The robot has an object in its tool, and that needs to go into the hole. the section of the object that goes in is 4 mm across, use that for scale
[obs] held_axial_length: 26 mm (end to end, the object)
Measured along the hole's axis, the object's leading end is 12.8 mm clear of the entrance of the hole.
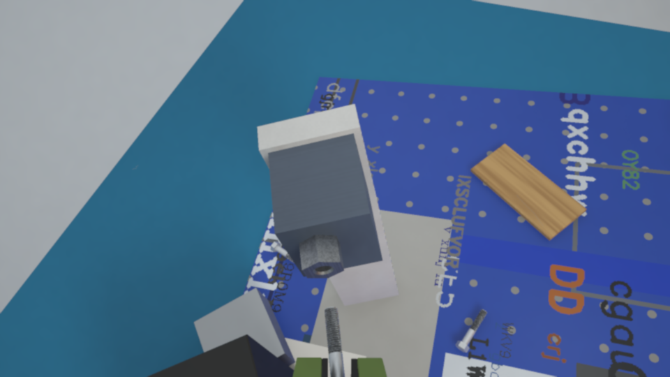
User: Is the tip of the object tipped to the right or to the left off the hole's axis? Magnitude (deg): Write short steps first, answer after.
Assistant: Tip at [330, 309]
10 mm back along its center line: [334, 342]
If it were straight, that would be at [335, 343]
The difference has a component of 1.3 px to the left
At about 3.56 px/mm, that's 1.3 / 3.56 = 0.4 mm
Its tail end leans asin(0.4 / 10) = 2° that way, so its tip points to the right
So: right, 2°
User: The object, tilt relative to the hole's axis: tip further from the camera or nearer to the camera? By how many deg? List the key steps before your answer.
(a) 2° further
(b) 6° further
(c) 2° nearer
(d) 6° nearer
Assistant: Tip at [330, 309]
10 mm back along its center line: [334, 342]
If it were straight, that would be at [335, 343]
The difference has a component of 1.0 px nearer to the camera
At about 0.96 px/mm, that's 1.0 / 0.96 = 1.0 mm
Its tail end leans asin(1.0 / 10) = 6° that way, so its tip points further from the camera
So: b
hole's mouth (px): [323, 270]
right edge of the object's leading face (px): [337, 308]
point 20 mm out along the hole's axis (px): [332, 334]
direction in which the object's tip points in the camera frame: [-0.10, -0.78, 0.62]
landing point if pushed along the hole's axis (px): [325, 269]
